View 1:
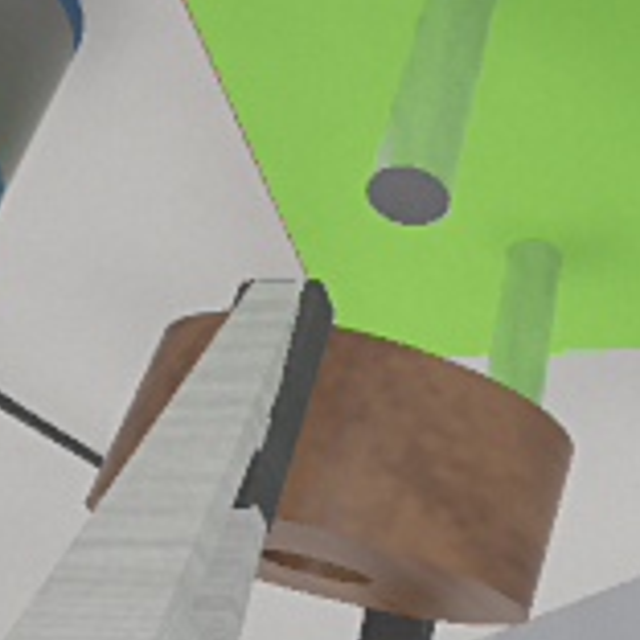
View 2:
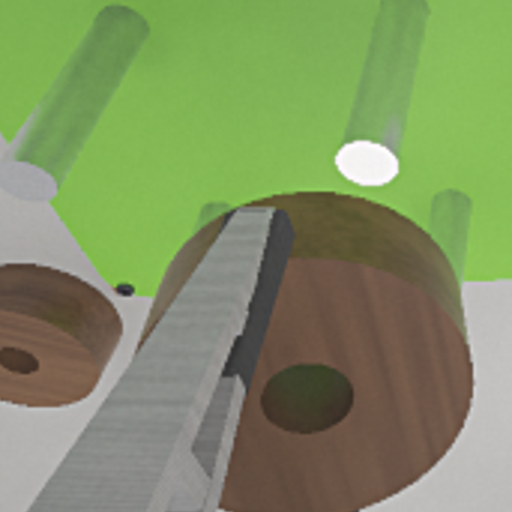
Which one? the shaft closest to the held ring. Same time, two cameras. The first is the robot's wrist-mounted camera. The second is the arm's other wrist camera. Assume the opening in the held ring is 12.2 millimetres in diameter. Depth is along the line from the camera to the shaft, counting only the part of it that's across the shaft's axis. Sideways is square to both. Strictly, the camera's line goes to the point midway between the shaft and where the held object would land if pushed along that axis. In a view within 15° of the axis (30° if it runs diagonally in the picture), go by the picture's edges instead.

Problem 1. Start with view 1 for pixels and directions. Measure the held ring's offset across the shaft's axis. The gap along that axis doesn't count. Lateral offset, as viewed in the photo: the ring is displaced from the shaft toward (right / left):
Right
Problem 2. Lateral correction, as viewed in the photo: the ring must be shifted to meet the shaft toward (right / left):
Left
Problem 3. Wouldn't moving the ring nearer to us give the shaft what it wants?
No
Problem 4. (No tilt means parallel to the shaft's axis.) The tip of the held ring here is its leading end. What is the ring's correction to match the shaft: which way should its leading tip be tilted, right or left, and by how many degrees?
Left, 5 degrees
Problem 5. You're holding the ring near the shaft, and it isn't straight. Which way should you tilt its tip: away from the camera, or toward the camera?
away
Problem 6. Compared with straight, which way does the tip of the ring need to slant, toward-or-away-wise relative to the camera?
Away from the camera
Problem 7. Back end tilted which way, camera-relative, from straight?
Away from the camera.
